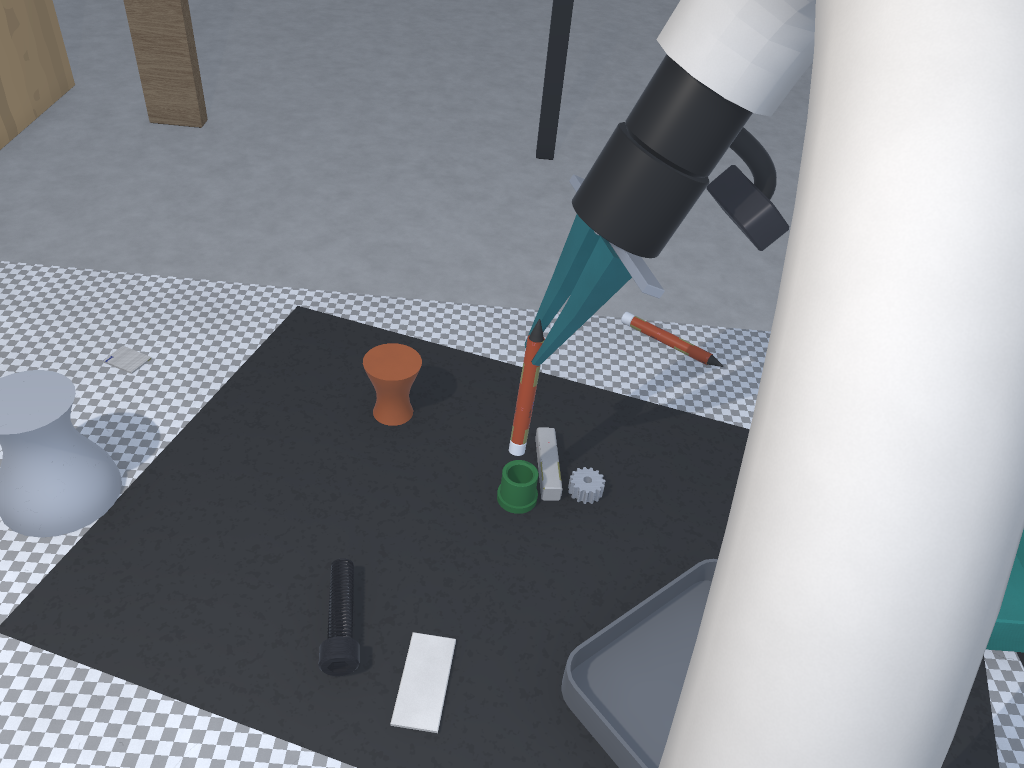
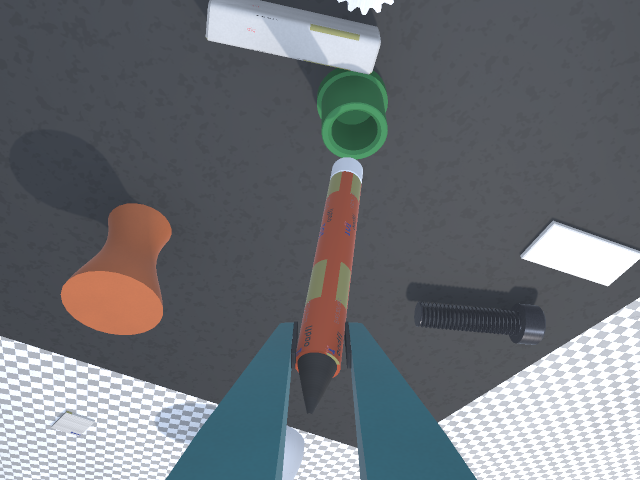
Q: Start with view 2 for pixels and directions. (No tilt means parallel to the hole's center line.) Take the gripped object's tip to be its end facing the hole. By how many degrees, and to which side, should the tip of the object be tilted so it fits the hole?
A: 6° to the left

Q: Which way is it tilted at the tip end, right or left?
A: right

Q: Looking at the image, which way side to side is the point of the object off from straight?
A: Right

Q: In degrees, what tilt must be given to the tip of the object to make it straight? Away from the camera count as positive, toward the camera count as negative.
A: -5°

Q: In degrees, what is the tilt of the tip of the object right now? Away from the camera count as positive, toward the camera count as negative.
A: +5°

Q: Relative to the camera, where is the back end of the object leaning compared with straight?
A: Toward the camera

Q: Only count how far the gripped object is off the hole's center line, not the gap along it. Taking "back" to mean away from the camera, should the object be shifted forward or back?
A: forward

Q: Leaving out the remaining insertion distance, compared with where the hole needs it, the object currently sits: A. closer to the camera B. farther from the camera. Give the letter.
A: B

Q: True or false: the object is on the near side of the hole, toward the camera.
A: False

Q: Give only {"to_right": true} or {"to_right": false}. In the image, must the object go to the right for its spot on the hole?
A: {"to_right": true}
